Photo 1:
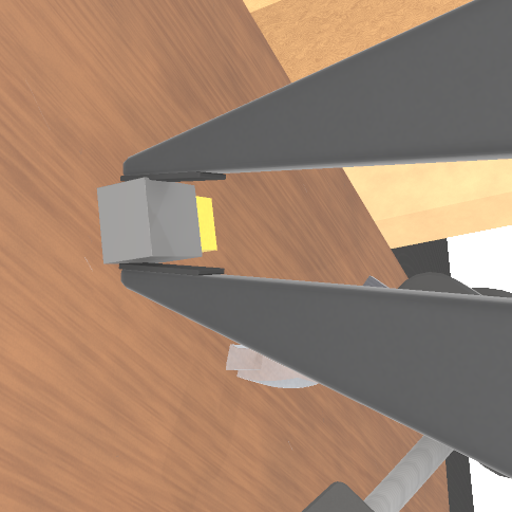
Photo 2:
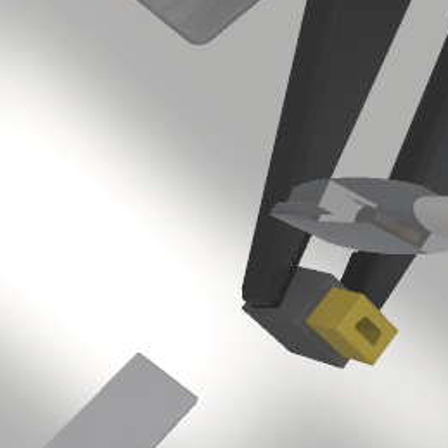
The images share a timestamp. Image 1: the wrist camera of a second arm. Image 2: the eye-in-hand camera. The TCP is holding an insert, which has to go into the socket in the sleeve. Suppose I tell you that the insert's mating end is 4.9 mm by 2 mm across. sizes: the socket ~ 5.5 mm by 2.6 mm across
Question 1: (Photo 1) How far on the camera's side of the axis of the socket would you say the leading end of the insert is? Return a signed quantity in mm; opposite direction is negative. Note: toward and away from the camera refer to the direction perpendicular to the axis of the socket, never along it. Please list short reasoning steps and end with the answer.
Photo 1: tip at (231, 358), socket at (199, 226)
Photo 2: tip at (285, 214), socket at (369, 330)
Let g be the gap along the axis, d the offset away from photo 1's camera, and s the offset downward in photo 1
s ≈ 25.4 mm
In photo 1 it looks 7.9 mm out along the axis: 0.52 g - 0.84 d + 0.15 s = 7.9
In photo 2 it looks -12.9 mm across the axis (down is positive): 0.93 d - 0.36 s = -12.9
Solving: g = 1.3 mm, d = -4.0 mm
So: 4.0
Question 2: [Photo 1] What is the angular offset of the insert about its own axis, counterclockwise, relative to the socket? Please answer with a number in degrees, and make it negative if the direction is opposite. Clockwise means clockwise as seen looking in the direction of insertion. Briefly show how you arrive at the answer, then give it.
Across its tip, its midline runs from (229, 370) to (234, 345)
Matched to the socket, that would run from (232, 371) to (231, 345)
So it's rolled about 16° counterclockwise
So: 16
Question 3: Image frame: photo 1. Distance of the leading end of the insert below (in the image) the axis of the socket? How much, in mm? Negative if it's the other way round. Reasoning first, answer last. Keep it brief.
Tip at (231, 358), socket at (199, 226)
Gap along the axis ≈ 1.4 mm
Pushed straight in, it lands at (228, 359)
Its miss has a component of 134.0 px down in the image
Scale that way ≈ 5.28 px/mm
Offset = 134.0 / 5.28 = 25.4 mm
So: 25.4
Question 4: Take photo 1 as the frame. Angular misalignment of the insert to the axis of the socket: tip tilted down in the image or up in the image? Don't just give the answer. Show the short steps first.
Tip at (231, 358)
10 mm back along its center line: (257, 358)
If it were straight, that would be at (255, 352)
The difference has a component of 6.5 px down in the image
At about 5.08 px/mm, that's 6.5 / 5.08 = 1.3 mm
Its rear end leans asin(1.3 / 10) = 7° that way, so its tip points up in the image
So: Up
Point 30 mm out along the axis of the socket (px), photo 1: (267, 231)
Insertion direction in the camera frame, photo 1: [-0.54, -0.06, -0.84]
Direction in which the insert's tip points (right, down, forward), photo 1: [-0.56, -0.18, -0.81]
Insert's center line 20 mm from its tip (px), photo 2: (357, 216)
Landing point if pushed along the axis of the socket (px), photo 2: (279, 213)
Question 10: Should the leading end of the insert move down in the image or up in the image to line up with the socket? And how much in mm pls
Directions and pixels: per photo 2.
14.2 mm down
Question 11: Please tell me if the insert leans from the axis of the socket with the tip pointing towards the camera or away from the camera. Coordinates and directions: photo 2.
Away
